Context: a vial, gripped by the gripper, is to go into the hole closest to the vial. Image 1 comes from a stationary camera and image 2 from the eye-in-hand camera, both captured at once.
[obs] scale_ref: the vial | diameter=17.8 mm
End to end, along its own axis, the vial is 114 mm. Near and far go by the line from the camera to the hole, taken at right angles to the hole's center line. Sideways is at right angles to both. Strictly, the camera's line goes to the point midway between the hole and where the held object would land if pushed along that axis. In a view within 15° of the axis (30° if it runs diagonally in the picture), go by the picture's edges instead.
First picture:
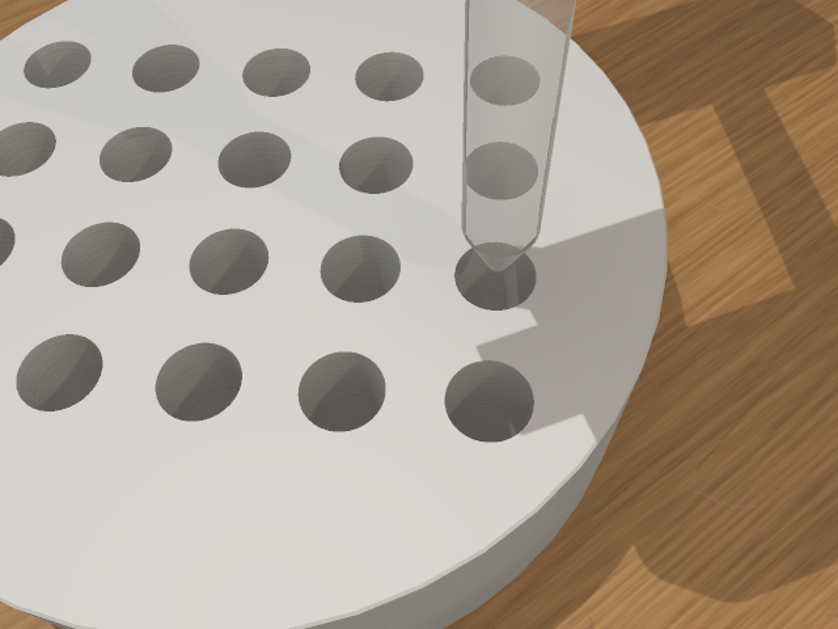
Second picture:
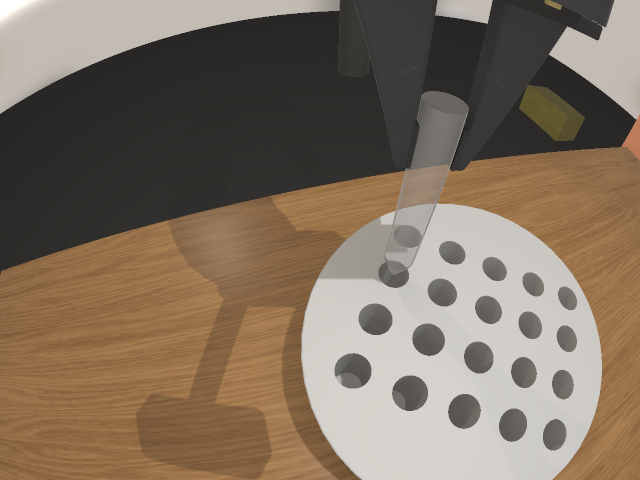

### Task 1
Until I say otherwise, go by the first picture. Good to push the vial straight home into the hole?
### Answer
Yes. It's lined up and straight, so slide it straight in.
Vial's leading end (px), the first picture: (497, 264)
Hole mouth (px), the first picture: (495, 275)
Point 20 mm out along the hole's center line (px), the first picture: (499, 227)
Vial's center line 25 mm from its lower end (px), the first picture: (503, 199)
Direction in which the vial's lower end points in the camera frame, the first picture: [0.03, 0.51, 0.86]
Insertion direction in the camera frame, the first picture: [0.04, 0.51, 0.86]
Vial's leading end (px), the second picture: (394, 271)
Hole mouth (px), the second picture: (393, 273)
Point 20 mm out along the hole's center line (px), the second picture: (400, 256)
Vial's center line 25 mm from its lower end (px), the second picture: (402, 247)
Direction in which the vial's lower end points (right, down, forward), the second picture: [0.00, 0.60, 0.80]
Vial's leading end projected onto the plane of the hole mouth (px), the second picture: (393, 274)
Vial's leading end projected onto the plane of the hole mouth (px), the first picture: (496, 273)
